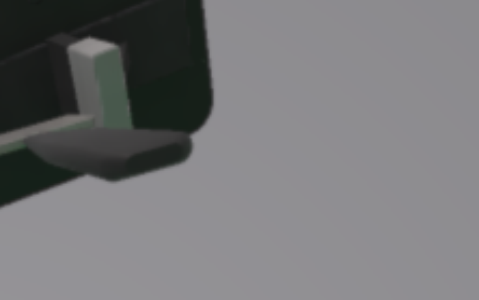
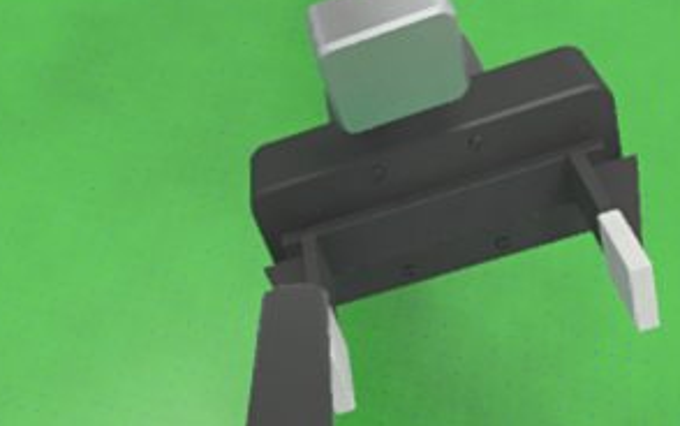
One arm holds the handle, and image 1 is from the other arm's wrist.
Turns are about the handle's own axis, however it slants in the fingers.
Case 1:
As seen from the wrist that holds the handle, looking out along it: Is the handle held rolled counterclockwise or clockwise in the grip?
counterclockwise

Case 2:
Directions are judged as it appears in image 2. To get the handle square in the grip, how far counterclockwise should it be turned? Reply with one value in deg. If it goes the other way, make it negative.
-4.9

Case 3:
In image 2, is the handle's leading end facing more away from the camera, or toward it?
away
